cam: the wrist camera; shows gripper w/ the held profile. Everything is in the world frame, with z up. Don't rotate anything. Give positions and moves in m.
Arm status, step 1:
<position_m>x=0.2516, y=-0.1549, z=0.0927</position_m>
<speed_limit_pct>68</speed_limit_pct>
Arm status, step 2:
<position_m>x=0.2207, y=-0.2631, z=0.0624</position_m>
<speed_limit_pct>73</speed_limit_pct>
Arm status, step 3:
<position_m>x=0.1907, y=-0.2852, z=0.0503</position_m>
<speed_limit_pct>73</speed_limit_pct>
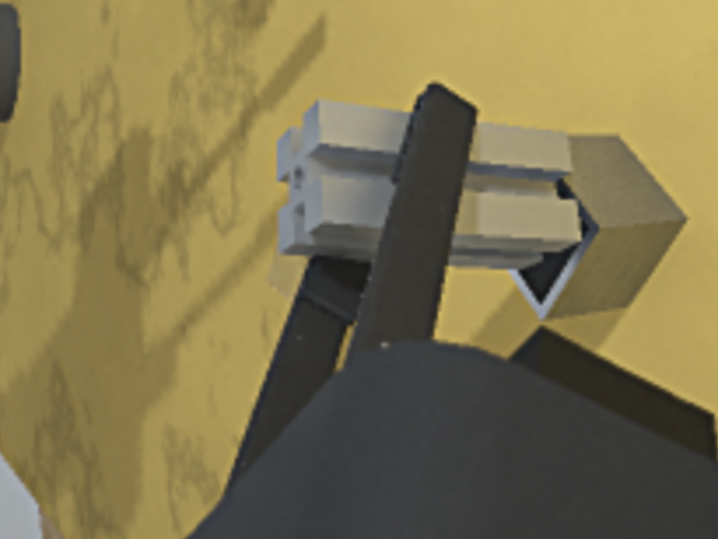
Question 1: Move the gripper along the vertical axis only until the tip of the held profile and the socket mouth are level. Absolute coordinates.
x=0.1907, y=-0.2852, z=0.0478
